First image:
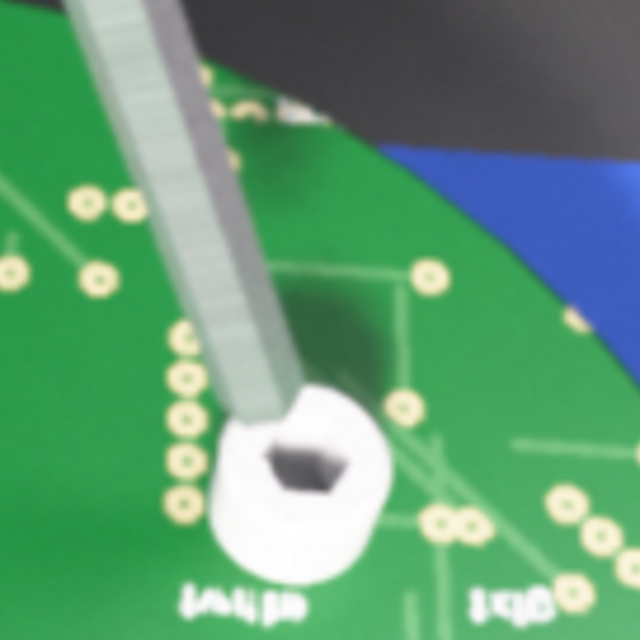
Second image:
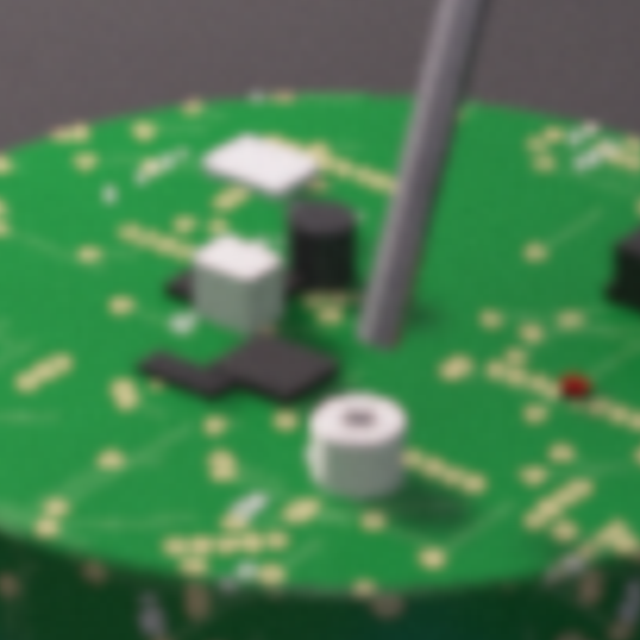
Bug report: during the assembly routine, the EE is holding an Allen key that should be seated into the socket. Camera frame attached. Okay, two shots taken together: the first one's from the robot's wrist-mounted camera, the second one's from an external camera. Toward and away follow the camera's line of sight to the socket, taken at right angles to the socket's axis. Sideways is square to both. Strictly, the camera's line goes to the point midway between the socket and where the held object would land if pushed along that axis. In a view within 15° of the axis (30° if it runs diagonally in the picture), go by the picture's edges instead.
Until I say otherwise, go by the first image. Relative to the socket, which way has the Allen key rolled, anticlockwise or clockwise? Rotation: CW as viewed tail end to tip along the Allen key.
Anticlockwise
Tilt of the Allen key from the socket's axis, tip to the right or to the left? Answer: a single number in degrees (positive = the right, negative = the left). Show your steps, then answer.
Tip at (263, 396)
20 mm back along its center line: (178, 161)
If it were straight, that would be at (322, 183)
The difference has a component of 144.6 px to the left
At about 23.92 px/mm, that's 144.6 / 23.92 = 6.0 mm
Its tail end leans asin(6.0 / 20) = 17° that way, so its tip points to the right
Final answer: 17
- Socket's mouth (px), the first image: (306, 455)
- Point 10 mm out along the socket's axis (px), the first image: (335, 365)
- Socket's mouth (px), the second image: (360, 418)
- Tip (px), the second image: (378, 344)
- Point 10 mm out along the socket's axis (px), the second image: (361, 324)
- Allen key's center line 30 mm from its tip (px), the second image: (457, 35)
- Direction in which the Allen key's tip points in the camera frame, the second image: [-0.25, 0.88, 0.40]
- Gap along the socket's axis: 6.7 mm
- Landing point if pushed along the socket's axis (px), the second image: (377, 405)
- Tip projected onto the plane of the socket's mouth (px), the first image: (246, 455)
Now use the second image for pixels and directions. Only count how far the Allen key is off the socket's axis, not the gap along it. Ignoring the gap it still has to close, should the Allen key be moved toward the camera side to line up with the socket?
Yes
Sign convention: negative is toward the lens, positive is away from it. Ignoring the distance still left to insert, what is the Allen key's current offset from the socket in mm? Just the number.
2.5
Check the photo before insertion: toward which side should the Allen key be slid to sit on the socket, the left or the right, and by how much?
The left, 1.6 mm
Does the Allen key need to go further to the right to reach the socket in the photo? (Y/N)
N
